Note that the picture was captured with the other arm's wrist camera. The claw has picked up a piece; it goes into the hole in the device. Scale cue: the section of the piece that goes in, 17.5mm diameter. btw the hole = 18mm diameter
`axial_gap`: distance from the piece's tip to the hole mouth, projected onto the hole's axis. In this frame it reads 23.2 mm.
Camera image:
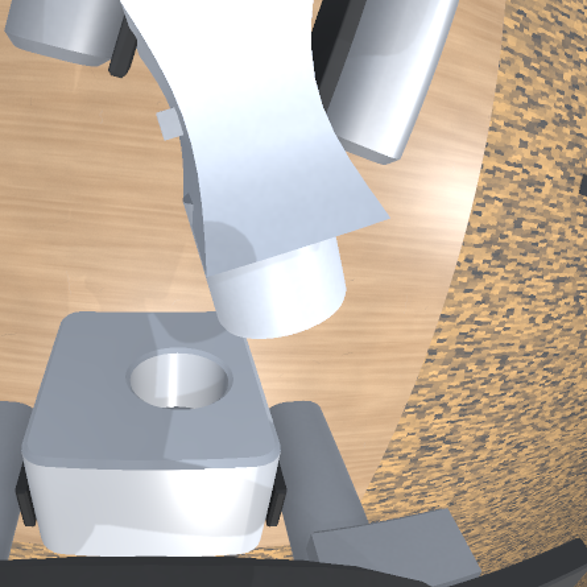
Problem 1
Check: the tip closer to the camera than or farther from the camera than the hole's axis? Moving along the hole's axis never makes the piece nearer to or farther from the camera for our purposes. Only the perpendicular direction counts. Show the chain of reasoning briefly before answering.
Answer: Tip at [282, 306], hole at [179, 375]
Gap along the axis ≈ 23.2 mm
Pushed straight in, it lands at [263, 436]
Its miss has a component of 54.0 px closer to the camera
Scale that way ≈ 3.65 px/mm
Offset = 54.0 / 3.65 = 14.8 mm
So: closer
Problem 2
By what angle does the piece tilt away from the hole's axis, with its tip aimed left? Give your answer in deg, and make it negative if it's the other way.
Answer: -18
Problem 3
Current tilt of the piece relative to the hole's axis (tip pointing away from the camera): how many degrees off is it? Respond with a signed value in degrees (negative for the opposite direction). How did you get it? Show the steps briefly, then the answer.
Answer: If it were straight, the piece would be seen about 63° from end-on
It's seen about 65° from end-on
Its tail end leans 65 - 63 = 2° farther from the camera, so its tip points closer to the camera
So: -2
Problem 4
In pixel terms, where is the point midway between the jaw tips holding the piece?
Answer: [210, 99]
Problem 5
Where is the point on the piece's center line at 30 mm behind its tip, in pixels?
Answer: [221, 82]
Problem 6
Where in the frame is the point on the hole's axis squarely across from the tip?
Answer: [182, 258]
